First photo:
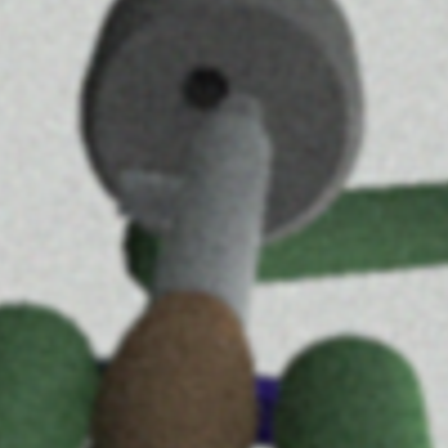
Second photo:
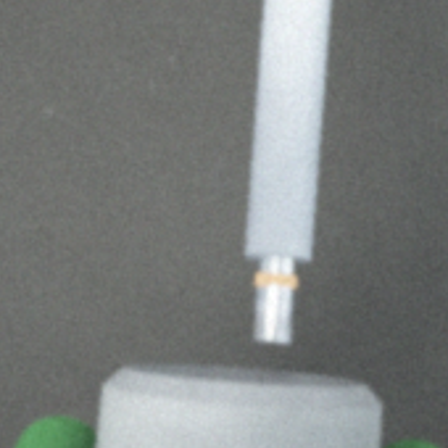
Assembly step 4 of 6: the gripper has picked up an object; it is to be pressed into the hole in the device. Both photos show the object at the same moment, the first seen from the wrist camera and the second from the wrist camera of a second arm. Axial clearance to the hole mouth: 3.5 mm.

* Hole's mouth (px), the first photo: (204, 88)
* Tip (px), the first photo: (239, 114)
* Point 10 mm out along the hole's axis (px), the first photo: (200, 126)
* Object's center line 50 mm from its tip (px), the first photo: (180, 390)
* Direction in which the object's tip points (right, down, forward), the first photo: [0.08, -0.18, 0.98]
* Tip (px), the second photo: (271, 342)
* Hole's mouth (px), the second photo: (276, 375)
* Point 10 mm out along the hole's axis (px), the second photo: (283, 282)
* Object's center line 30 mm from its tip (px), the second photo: (292, 70)
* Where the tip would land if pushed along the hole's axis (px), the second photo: (268, 377)
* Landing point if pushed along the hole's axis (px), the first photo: (240, 101)
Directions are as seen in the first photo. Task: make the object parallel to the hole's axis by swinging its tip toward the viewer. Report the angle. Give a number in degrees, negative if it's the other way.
0
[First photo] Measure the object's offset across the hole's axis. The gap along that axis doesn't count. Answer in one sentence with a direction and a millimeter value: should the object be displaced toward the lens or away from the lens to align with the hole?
It should be displaced 1 mm toward the lens.
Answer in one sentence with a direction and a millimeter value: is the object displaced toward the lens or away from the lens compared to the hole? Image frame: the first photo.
It is displaced 1 mm away from the lens.
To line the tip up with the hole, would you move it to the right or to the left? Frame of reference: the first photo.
Left
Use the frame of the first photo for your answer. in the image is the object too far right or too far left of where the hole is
too far right
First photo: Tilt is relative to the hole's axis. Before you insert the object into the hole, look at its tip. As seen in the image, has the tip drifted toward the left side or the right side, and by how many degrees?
The right side, 4 degrees
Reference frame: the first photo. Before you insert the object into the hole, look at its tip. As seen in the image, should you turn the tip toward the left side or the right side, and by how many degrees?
The left side, 4 degrees
